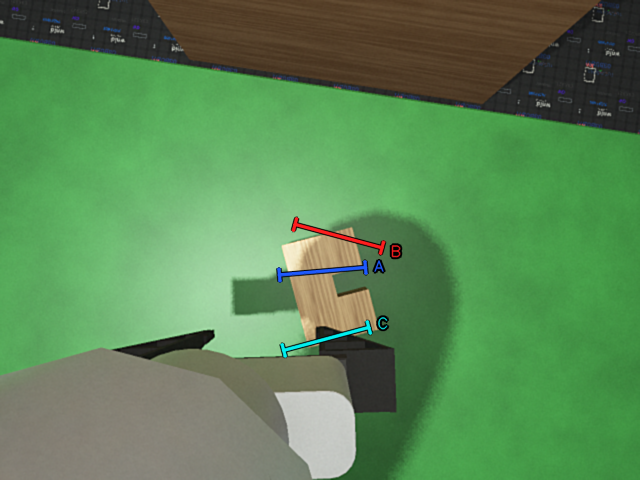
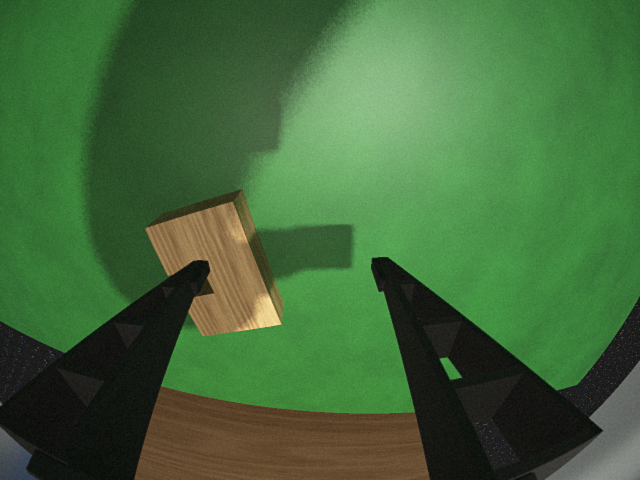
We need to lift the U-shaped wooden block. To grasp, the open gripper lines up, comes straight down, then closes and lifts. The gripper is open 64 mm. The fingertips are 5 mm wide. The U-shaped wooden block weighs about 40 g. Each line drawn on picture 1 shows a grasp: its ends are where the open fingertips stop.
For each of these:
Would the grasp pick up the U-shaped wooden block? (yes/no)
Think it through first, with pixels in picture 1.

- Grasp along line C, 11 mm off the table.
Open fingertips: (283, 350) and (368, 327)
Way in: a finger hits the U-shaped wooden block at (372, 326).
Answer: no
